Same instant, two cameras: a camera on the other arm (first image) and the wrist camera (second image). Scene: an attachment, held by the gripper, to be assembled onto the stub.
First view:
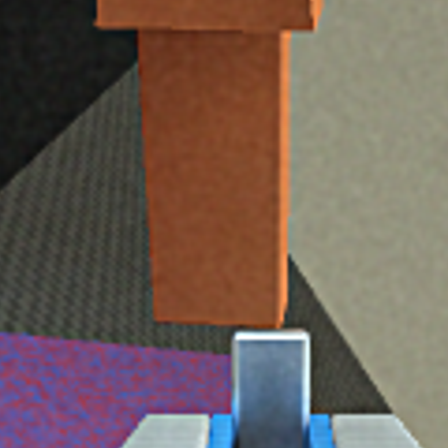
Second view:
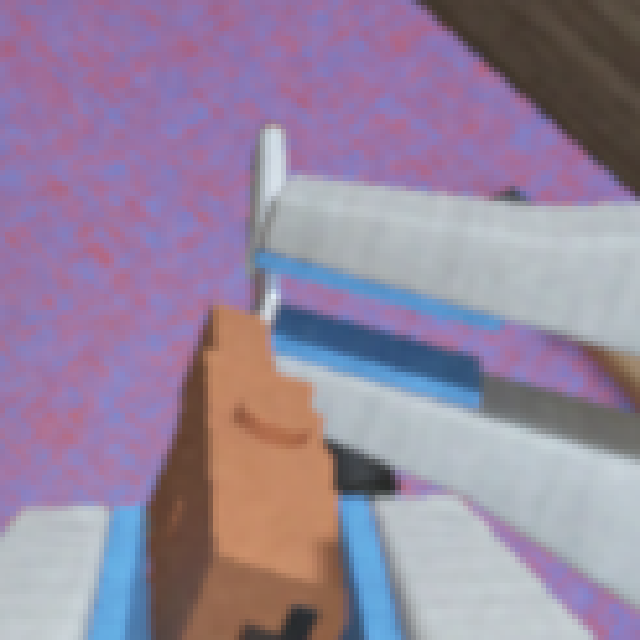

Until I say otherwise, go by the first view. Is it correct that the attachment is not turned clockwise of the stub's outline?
No

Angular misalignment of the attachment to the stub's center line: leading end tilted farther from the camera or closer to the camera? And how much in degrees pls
Farther, 3 degrees

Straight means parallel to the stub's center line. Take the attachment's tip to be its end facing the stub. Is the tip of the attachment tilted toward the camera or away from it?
away

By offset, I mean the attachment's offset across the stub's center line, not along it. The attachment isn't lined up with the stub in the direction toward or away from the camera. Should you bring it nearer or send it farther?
Nearer

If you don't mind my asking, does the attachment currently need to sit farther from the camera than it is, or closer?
closer
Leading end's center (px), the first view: (222, 311)
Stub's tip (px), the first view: (270, 331)
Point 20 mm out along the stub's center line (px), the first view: (270, 85)
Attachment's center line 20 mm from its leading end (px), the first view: (216, 75)
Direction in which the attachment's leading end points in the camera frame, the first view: [0.00, 0.86, 0.52]
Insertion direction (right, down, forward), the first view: [0.00, 0.88, 0.47]
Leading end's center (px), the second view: (222, 356)
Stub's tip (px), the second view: (264, 325)
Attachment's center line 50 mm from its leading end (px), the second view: (239, 583)
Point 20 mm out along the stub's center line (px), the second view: (262, 389)
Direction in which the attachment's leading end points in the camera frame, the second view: [-0.02, -0.37, 0.93]
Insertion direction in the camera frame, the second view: [0.04, -0.36, 0.93]
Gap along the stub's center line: 0.3 mm
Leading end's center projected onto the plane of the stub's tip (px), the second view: (222, 355)
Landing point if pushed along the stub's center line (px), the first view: (222, 315)
